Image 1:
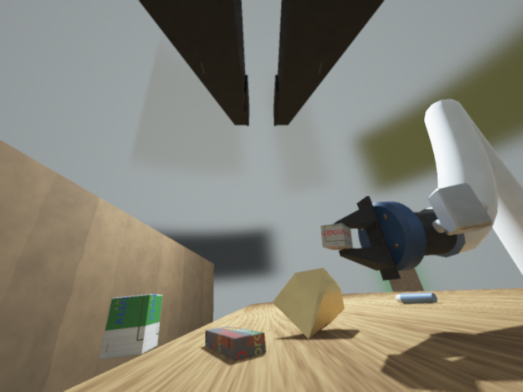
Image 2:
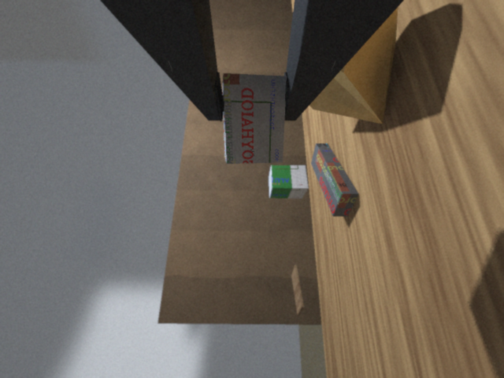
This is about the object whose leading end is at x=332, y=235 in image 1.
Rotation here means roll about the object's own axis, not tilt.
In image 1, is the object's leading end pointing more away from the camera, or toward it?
Toward
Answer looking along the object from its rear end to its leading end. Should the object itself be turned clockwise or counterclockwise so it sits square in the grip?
Clockwise
